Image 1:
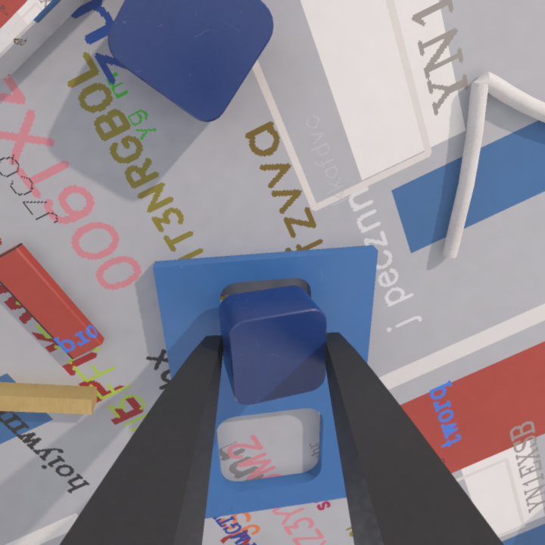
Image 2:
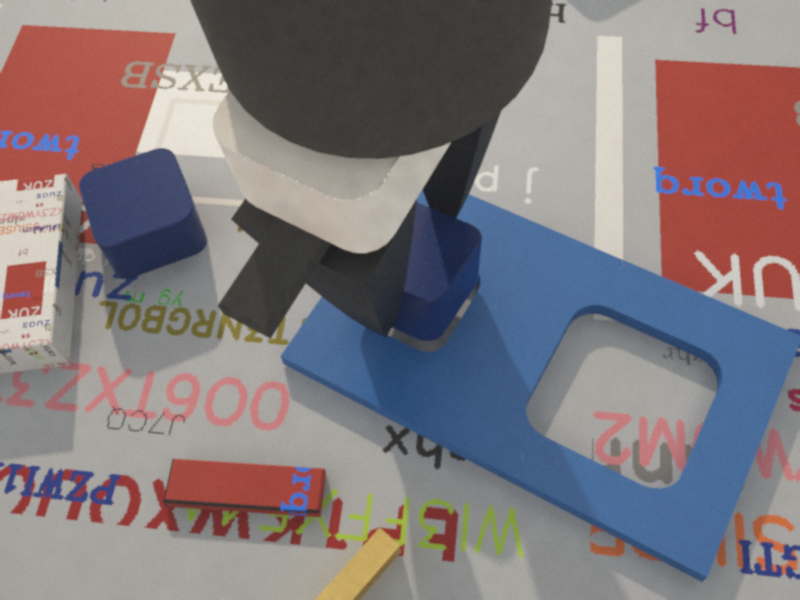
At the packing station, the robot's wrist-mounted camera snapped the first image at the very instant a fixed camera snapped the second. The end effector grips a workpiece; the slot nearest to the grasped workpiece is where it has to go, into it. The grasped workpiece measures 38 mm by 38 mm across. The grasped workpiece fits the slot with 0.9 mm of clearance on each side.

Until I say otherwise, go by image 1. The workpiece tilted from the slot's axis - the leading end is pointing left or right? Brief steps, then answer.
Leading end at (264, 328)
20 mm back along its center line: (278, 354)
If it were straight, that would be at (270, 356)
The difference has a component of 7.7 px right
At about 2.58 px/mm, that's 7.7 / 2.58 = 3.0 mm
Its rear end leans asin(3.0 / 20) = 9° that way, so its leading end points left
So: left
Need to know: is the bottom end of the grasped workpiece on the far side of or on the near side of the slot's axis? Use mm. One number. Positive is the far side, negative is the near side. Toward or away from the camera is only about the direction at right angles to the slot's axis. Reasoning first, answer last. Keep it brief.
Image 1: leading end at (264, 328), slot at (267, 320)
Image 2: leading end at (413, 288), slot at (415, 292)
Let g be the gap along the axis, d the offset away from image 1's camera, and s the offset to the right in image 1
s ≈ -1.9 mm
In image 1 it looks 3.5 mm out along the axis: 0.53 g + 0.85 d + 0.01 s = 3.5
In image 2 it looks 1.4 mm out along the axis: 0.5 g - 0.33 d + 0.8 s = 1.4
Solving: g = 6.1 mm, d = 0.4 mm
So: 0.4
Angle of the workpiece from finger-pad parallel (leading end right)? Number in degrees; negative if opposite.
-15
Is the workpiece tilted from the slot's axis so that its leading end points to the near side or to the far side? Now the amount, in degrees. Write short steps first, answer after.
Leading end at (264, 328)
20 mm back along its center line: (278, 354)
If it were straight, that would be at (270, 356)
The difference has a component of 0.8 px to the near side
At about 2.09 px/mm, that's 0.8 / 2.09 = 0.4 mm
Its rear end leans asin(0.4 / 20) = 1° that way, so its leading end points to the far side
So: far side, 1 degree
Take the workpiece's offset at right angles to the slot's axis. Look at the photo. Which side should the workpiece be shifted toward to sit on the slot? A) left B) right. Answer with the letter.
B
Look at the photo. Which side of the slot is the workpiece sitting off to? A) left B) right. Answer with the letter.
A
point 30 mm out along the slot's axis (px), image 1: (276, 361)
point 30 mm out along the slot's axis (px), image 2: (412, 248)
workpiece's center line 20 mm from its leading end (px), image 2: (413, 252)
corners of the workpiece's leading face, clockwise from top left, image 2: (394, 237), (482, 274), (433, 346), (342, 304)
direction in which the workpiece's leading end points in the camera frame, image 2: [0.01, 0.61, 0.79]
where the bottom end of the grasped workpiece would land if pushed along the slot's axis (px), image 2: (413, 297)
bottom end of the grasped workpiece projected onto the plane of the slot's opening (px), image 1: (262, 321)
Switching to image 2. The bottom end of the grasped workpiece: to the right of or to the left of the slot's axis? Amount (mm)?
left, 0.5 mm
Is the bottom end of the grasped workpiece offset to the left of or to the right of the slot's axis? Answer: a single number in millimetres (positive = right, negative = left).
-0.5
